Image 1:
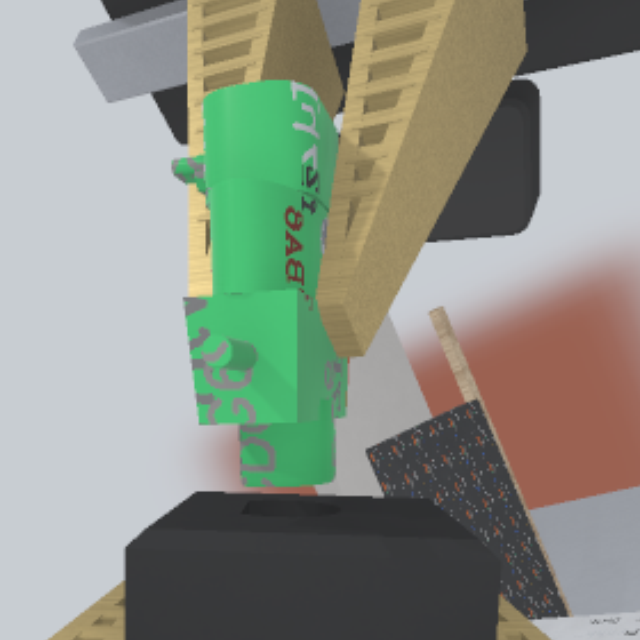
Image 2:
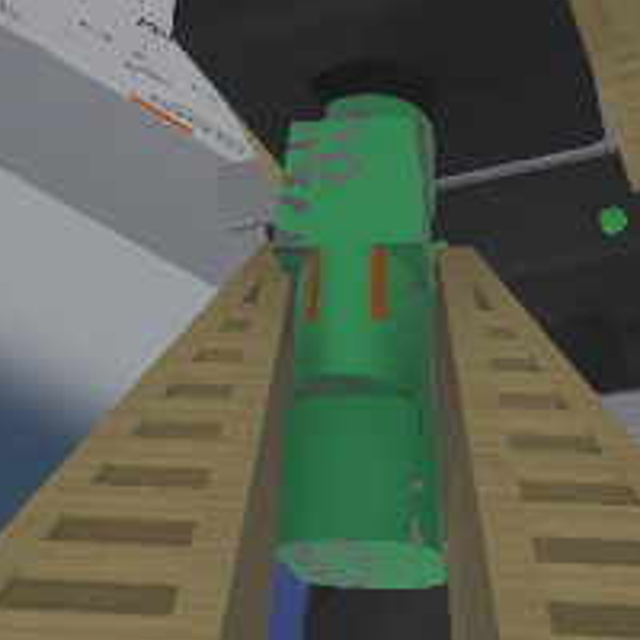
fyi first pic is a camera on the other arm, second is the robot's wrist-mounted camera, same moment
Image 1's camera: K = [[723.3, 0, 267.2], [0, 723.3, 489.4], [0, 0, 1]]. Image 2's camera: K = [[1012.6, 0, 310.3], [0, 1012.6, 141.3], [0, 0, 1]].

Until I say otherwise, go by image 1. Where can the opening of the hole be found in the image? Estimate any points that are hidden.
[282, 507]
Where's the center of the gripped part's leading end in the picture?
[283, 481]
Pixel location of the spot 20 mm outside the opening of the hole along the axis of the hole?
[285, 371]
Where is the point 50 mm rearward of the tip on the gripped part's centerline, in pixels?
[274, 124]
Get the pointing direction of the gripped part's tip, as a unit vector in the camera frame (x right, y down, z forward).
[0.03, 0.99, 0.11]
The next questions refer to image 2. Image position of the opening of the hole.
[367, 103]
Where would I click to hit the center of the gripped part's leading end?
[369, 128]
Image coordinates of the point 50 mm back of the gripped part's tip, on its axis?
[364, 560]
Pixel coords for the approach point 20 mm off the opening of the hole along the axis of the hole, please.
[374, 245]
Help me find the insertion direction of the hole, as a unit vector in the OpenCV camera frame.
[-0.01, -0.83, 0.55]
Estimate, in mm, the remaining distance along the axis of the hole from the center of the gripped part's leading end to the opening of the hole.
3.9 mm
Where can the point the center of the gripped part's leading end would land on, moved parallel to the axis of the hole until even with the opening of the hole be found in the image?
[368, 103]
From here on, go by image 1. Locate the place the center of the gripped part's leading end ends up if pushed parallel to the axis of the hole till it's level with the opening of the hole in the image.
[282, 507]
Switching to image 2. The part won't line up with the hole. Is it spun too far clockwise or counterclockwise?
It's spun 13° too far clockwise.
